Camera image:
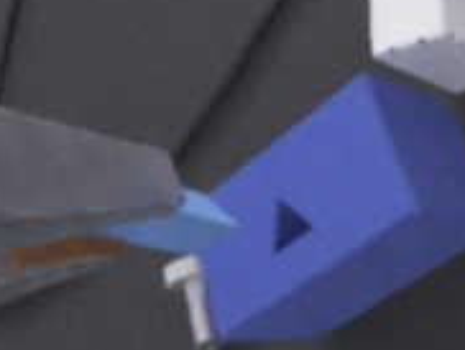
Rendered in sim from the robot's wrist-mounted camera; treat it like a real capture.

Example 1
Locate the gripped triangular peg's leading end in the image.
(212, 225)

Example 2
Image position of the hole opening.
(287, 227)

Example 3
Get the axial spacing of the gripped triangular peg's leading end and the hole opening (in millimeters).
19 mm

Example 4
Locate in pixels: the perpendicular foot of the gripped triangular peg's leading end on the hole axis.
(211, 219)

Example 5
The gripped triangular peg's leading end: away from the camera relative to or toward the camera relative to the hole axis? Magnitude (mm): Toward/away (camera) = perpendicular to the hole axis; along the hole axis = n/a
Toward, 1 mm

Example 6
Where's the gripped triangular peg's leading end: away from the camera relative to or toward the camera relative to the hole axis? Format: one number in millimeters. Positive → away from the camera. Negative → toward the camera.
-1

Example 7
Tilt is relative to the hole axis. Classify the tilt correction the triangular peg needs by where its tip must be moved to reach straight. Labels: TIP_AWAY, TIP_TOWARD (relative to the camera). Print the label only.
TIP_TOWARD

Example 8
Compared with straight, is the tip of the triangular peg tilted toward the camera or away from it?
The tip is tilted 10° away from the camera.

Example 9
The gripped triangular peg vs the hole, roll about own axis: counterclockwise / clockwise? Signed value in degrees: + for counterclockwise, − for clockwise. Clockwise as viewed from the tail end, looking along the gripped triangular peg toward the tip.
0

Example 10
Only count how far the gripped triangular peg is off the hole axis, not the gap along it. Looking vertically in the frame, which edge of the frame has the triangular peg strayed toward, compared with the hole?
The bottom edge

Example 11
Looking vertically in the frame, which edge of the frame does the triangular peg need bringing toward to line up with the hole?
The top edge
